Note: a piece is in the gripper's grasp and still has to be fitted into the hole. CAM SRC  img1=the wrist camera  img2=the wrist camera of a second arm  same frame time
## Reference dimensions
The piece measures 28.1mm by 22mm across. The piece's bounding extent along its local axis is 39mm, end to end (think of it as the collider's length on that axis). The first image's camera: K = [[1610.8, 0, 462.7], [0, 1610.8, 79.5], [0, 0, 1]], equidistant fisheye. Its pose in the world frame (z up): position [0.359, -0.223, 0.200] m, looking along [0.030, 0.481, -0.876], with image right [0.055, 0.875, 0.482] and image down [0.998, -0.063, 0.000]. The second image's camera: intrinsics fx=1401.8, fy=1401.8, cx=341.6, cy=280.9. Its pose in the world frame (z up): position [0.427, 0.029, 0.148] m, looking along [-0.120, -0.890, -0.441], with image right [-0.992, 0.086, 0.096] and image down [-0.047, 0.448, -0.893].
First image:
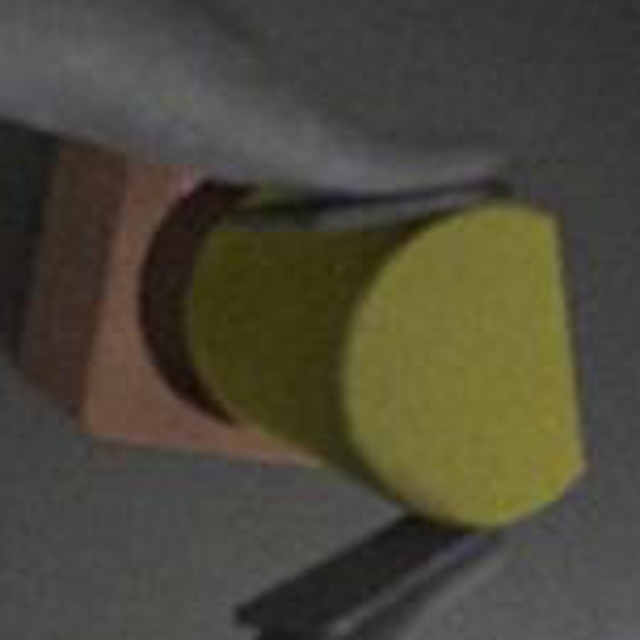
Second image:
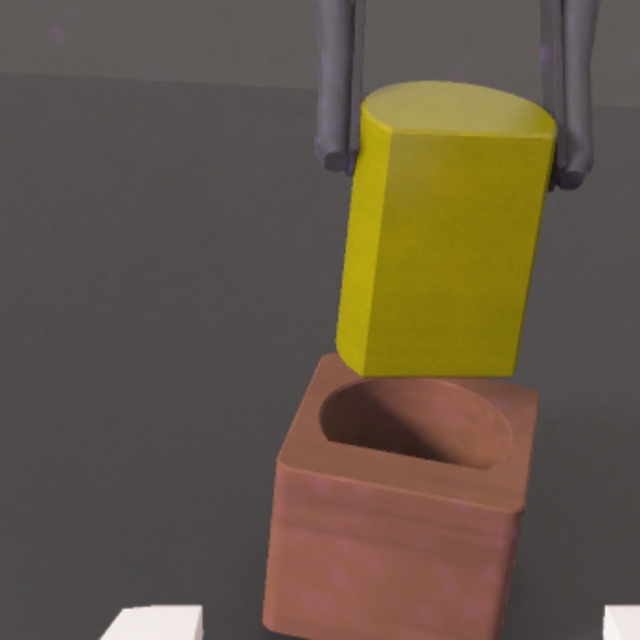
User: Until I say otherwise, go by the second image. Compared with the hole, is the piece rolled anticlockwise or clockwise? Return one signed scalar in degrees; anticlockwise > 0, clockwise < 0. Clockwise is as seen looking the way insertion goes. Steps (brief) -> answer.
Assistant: Across its leading end, its midline runs from (340, 352) to (509, 353)
Matched to the hole, that would run from (341, 337) to (512, 368)
So it's rolled about 20° anticlockwise
Final answer: +20

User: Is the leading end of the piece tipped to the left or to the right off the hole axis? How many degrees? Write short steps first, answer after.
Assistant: Leading end at (426, 352)
30 mm back along its center line: (451, 172)
If it were straight, that would be at (451, 172)
The difference has a component of 0.0 px to the left
At about 6.92 px/mm, that's 0.0 / 6.92 = 0.0 mm
Its tail end leans asin(0.0 / 30) = 0° that way
Final answer: 0°

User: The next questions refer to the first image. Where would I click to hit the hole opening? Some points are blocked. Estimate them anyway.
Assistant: (263, 294)

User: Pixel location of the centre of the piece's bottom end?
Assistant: (308, 309)

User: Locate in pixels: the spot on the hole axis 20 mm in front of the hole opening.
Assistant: (335, 318)

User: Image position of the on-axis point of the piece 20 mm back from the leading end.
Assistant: (392, 336)

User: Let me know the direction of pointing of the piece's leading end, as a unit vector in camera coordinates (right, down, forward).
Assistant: [-0.48, 0.00, 0.88]

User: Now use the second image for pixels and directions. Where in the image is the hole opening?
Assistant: (415, 424)

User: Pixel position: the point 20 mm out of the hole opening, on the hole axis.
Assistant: (431, 312)

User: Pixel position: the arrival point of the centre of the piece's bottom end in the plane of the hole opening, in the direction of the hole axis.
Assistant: (416, 424)

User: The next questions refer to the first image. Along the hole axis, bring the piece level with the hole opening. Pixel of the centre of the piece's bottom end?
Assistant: (263, 294)
